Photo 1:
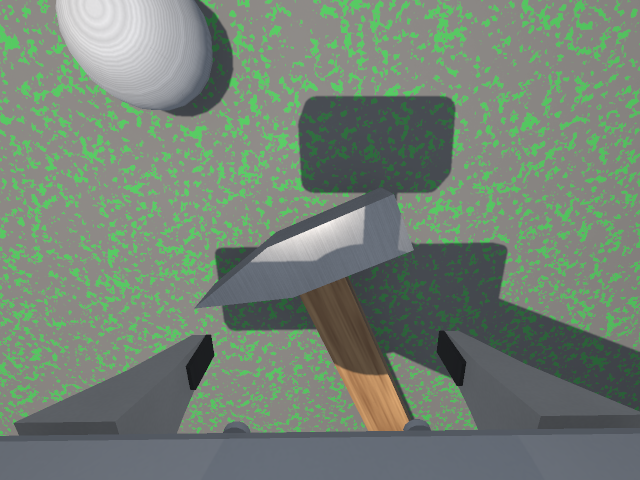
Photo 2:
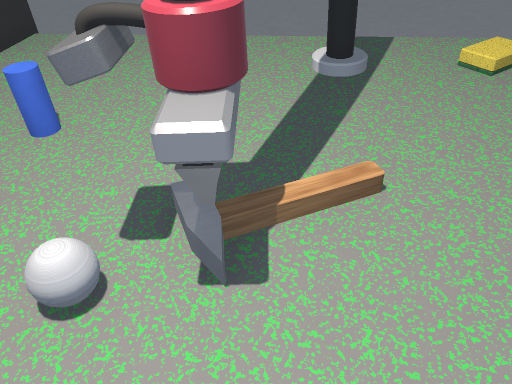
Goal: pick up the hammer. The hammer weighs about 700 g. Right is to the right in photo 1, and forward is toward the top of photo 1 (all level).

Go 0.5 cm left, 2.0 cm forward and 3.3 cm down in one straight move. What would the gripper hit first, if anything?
Nothing
